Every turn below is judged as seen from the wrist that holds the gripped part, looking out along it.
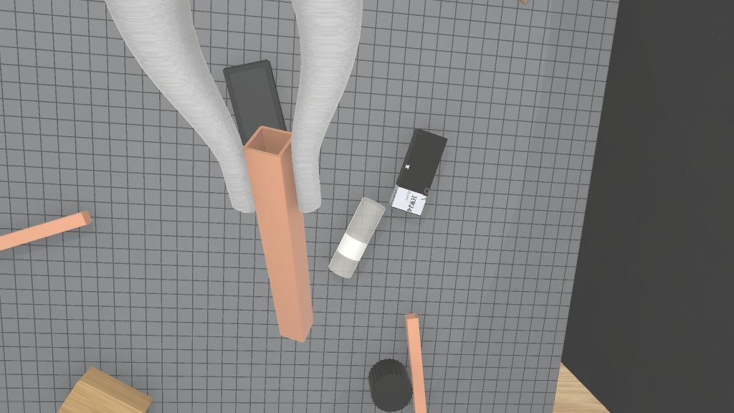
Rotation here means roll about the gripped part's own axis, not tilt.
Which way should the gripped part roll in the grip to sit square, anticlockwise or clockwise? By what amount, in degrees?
Anticlockwise, 19 deg
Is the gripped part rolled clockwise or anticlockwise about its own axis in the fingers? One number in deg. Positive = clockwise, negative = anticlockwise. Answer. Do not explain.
19
